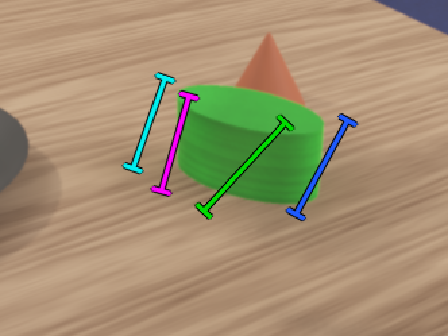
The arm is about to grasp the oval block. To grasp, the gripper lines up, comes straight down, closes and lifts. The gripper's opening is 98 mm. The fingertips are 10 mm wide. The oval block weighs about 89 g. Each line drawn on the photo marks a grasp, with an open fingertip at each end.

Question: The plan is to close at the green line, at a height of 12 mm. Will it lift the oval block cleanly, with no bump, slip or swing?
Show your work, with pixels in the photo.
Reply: Open fingertips: [203, 210] and [285, 122]
Way in: clear.
The fingers overlap it by 28 mm from their tips.
Width at the pads: 39 mm
Once gripped, the pads press on it head-on.
Weight: about 89 g
Center of mass: [247, 143], 3 mm horizontally from the middle of where it's gripped
The pads can hold that.
Answer: Yes.
